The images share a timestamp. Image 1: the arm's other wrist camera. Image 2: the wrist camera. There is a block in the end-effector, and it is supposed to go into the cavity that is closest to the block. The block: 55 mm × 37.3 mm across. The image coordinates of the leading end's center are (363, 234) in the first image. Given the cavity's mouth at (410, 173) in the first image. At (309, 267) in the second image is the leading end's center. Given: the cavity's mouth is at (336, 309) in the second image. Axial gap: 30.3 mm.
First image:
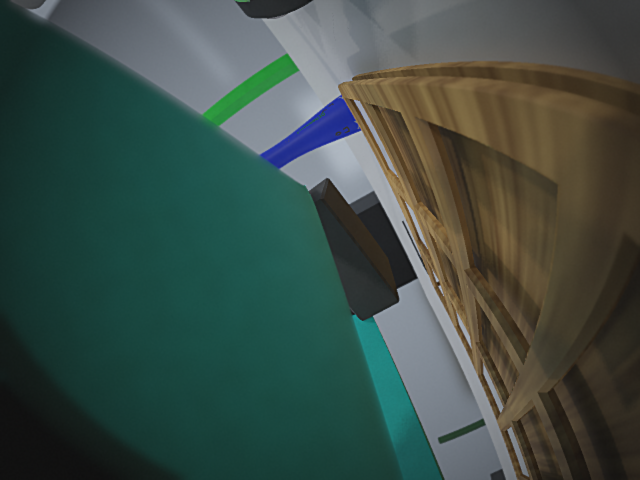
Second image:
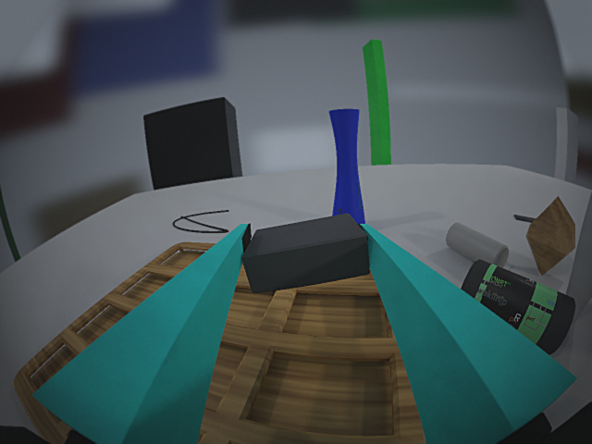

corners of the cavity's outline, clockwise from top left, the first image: (367, 106), (400, 117), (449, 248), (414, 204)
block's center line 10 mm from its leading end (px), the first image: (344, 246)
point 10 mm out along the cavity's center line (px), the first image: (389, 184)
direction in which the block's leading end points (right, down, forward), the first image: [0.79, -0.52, -0.32]
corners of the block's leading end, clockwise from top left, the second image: (264, 261), (351, 245), (367, 274), (254, 293)
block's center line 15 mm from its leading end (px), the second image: (304, 241)
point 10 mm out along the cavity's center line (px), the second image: (337, 296)
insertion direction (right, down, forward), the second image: [0.08, 0.94, 0.34]
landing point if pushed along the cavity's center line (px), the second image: (311, 310)
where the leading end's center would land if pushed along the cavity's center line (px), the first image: (423, 202)
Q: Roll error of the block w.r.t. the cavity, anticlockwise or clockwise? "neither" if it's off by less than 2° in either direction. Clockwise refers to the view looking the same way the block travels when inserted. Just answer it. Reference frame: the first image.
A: anticlockwise
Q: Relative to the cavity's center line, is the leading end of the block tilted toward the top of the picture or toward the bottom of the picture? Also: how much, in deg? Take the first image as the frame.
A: 5° up
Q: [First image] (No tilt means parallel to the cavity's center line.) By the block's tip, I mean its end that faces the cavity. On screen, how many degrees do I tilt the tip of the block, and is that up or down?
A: 5°, down
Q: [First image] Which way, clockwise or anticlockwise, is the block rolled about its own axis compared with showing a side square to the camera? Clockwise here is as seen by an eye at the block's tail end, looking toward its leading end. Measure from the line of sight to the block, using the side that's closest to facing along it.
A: clockwise
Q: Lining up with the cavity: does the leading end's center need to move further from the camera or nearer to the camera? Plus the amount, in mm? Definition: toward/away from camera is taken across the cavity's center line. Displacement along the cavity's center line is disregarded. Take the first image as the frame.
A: 6 mm nearer
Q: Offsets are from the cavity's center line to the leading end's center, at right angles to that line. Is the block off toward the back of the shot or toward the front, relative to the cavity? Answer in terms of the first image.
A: Toward the back
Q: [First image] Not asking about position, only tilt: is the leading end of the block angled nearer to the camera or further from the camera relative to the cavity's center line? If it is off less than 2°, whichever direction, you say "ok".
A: nearer
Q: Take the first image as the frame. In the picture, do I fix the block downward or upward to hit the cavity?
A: Fix it upward in the picture.
